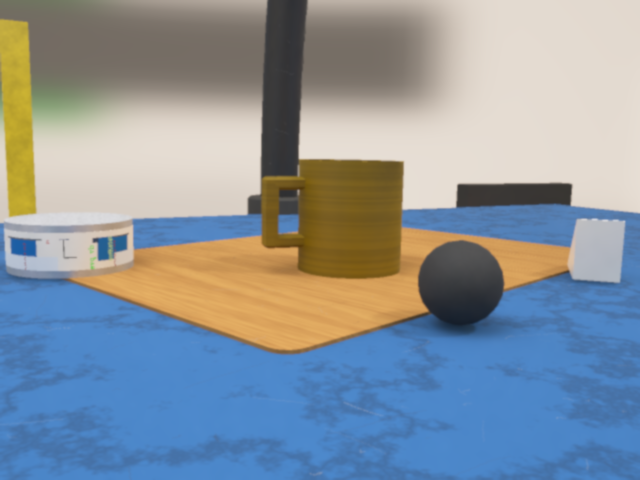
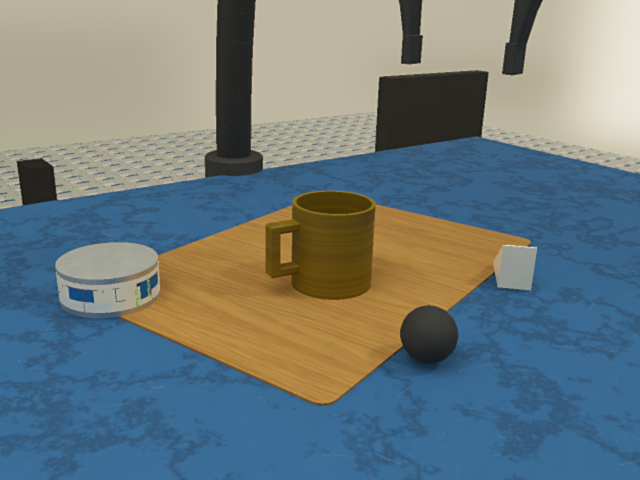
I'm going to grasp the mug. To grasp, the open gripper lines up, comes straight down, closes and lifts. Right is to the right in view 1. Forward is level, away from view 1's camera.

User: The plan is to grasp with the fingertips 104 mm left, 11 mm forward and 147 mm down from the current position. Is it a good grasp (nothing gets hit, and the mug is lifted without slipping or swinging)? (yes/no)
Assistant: yes
